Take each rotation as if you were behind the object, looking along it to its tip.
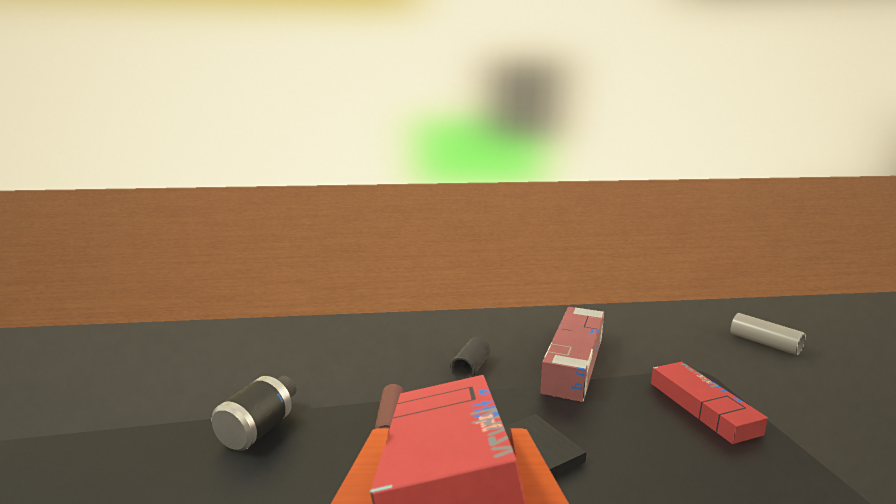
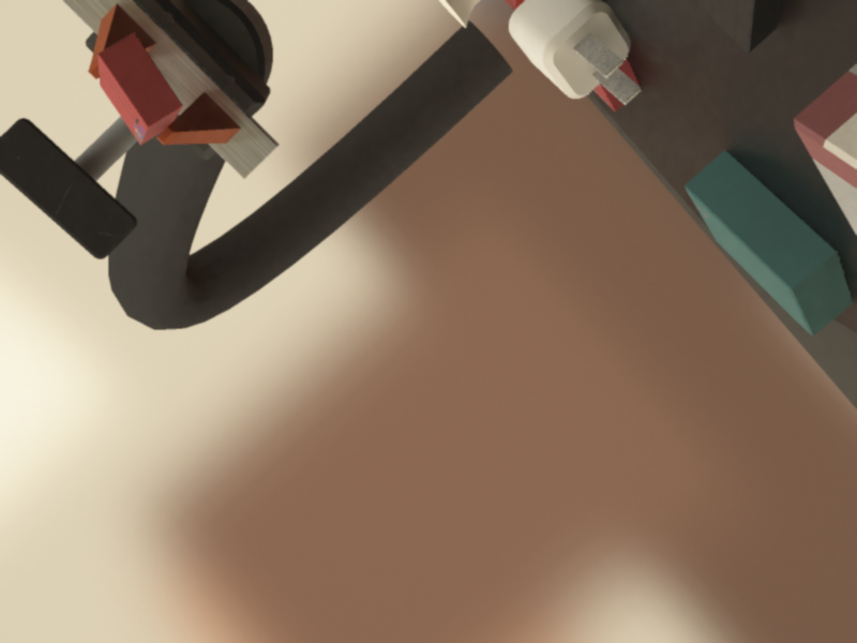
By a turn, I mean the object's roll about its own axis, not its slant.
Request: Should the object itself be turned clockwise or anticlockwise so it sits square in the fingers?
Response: clockwise
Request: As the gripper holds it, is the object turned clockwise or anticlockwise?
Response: anticlockwise
